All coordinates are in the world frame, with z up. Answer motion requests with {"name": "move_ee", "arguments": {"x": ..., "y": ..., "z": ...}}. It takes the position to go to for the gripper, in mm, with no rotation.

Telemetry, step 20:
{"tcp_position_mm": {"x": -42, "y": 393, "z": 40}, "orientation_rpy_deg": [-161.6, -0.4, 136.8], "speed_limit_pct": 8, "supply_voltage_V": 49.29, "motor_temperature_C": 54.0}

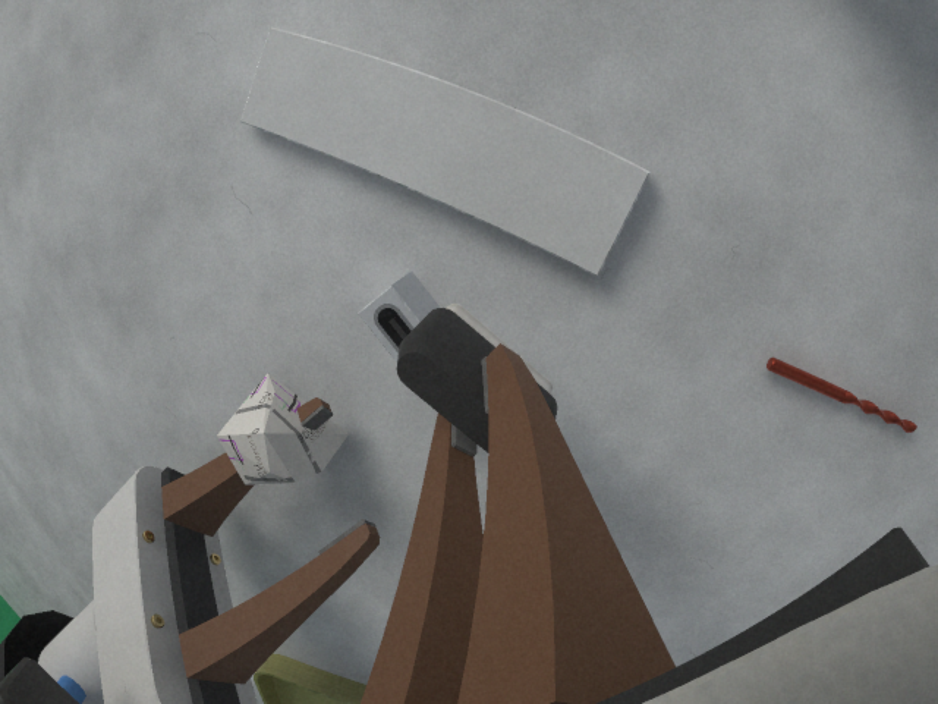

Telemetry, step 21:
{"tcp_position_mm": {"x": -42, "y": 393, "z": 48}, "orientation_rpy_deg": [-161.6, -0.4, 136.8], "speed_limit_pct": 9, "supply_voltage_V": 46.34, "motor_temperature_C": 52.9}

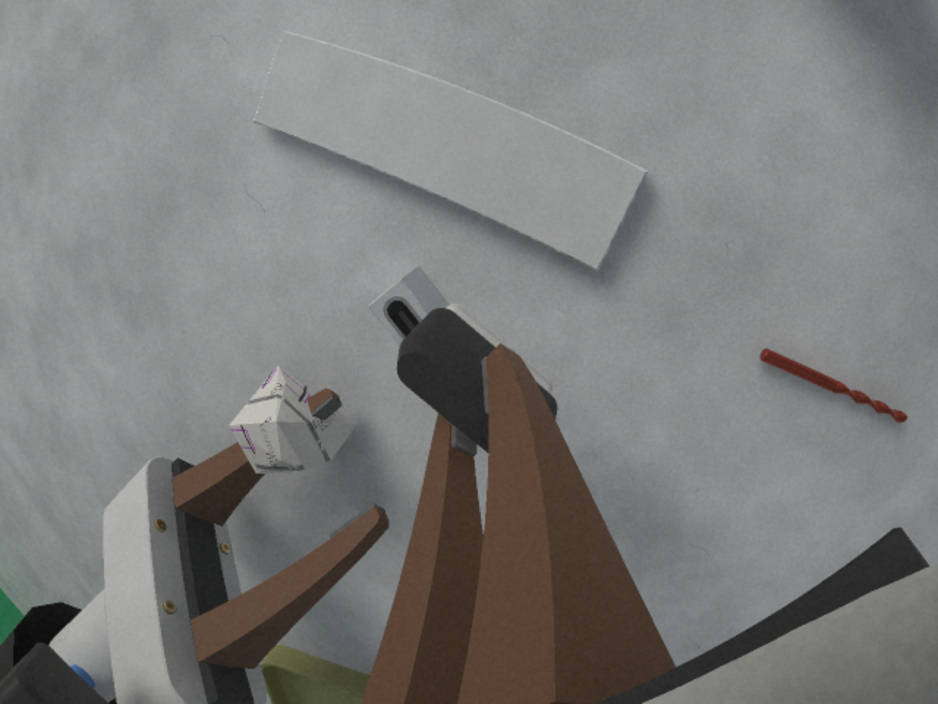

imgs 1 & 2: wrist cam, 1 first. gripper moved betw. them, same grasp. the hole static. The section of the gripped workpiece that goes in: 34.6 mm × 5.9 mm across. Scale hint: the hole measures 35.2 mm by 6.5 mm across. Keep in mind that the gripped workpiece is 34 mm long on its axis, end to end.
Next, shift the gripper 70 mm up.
{"name": "move_ee", "arguments": {"x": -42, "y": 393, "z": 118}}

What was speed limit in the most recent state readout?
9%

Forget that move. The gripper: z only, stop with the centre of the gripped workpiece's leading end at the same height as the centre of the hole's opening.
{"name": "move_ee", "arguments": {"x": -42, "y": 393, "z": 37}}
